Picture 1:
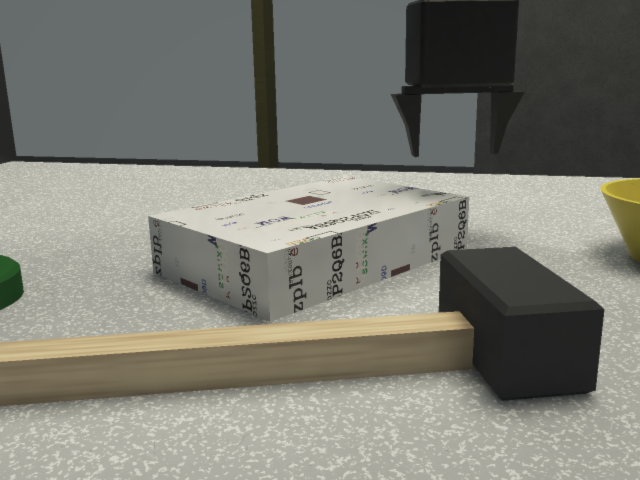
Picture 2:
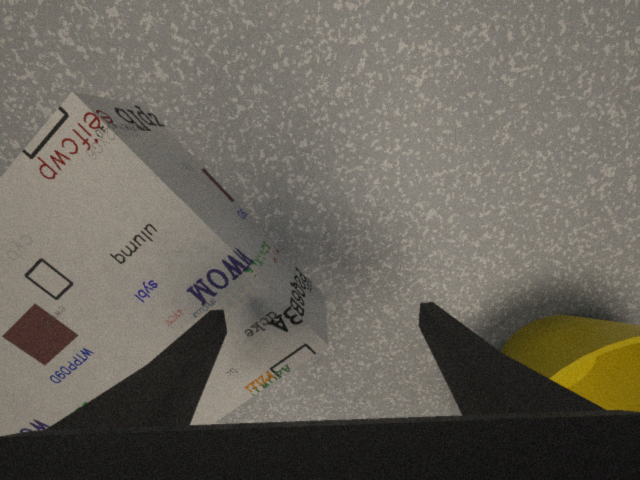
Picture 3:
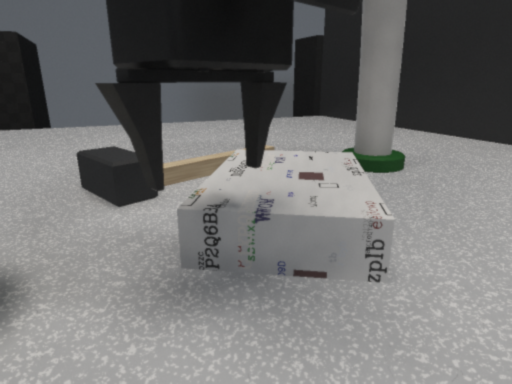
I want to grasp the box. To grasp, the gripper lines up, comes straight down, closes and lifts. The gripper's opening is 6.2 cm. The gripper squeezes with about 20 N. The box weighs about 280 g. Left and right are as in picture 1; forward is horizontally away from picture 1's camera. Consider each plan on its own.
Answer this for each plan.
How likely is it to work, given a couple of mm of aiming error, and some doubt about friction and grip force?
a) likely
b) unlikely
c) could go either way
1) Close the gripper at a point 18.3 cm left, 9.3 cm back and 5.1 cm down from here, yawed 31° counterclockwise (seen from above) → b
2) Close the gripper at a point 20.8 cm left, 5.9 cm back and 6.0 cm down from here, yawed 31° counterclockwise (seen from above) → b
